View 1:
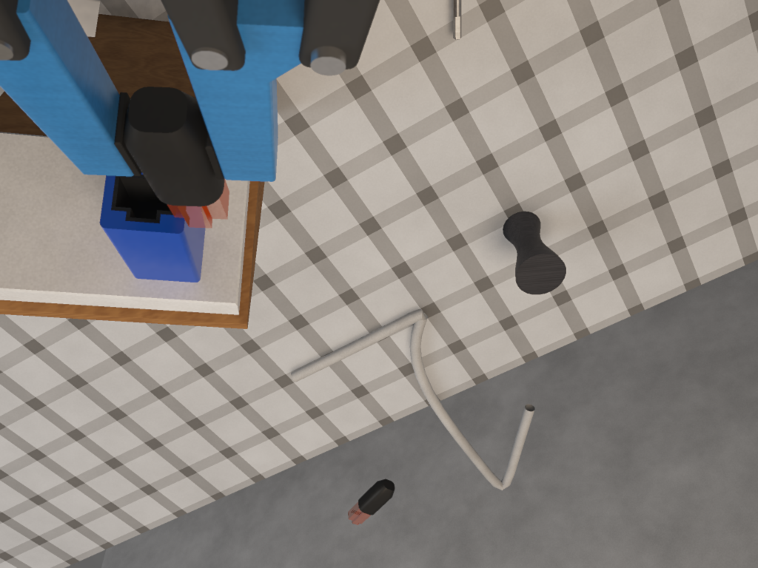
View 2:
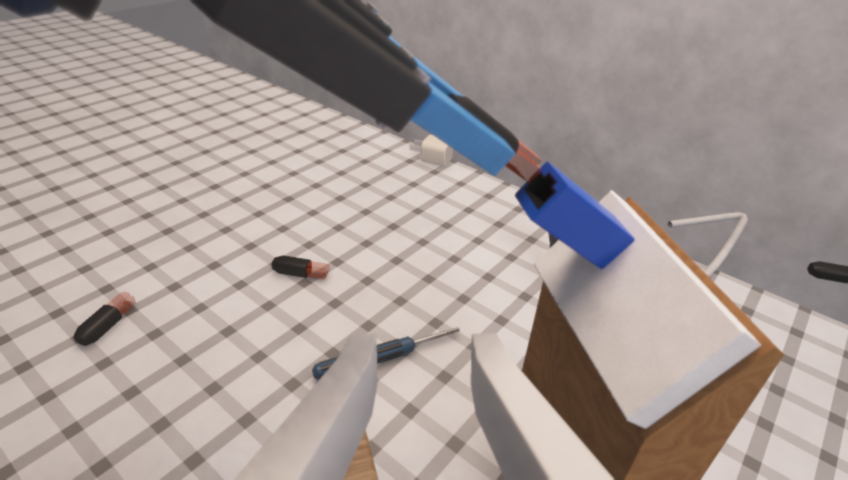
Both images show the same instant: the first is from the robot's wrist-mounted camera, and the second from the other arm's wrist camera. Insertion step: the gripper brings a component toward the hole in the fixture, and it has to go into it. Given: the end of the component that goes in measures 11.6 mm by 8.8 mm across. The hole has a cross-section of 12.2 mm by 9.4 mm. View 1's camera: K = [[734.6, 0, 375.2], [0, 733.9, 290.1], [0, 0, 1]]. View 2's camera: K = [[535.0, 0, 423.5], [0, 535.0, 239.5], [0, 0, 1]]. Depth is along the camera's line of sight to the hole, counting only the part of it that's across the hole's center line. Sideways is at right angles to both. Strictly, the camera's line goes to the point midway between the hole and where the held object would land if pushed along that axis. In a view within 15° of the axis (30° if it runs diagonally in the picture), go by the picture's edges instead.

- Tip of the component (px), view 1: x=202, y=204
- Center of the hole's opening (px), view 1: x=145, y=193
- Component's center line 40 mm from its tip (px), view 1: x=163, y=121
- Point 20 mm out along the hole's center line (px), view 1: x=129, y=156
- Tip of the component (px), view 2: x=528, y=168
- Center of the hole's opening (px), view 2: x=539, y=190
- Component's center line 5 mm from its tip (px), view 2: x=520, y=162
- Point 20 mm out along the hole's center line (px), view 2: x=502, y=162
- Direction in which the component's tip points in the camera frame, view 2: [0.72, 0.37, 0.59]
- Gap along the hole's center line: 1 mm
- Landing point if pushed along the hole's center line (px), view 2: x=529, y=169
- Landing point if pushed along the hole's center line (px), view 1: x=202, y=205
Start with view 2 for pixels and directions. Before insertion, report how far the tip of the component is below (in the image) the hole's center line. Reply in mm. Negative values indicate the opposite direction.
-4
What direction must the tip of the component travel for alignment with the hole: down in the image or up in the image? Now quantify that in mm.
Down, 4 mm
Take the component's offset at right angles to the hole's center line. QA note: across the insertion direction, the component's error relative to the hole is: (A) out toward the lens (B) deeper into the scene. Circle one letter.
B
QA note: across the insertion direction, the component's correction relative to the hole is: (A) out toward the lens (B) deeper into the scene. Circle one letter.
A
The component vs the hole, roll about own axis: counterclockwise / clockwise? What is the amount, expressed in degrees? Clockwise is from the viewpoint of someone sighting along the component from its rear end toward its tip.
Counterclockwise, 1 degree
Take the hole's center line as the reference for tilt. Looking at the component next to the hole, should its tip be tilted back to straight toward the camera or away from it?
Its tip should be tilted back toward the camera.
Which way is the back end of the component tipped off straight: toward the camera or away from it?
The back end is tipped toward the camera.
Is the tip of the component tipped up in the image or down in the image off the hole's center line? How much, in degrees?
Up, 1 degree
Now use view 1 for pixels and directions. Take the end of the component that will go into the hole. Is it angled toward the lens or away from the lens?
Toward the lens
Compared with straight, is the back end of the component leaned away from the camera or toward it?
Away from the camera
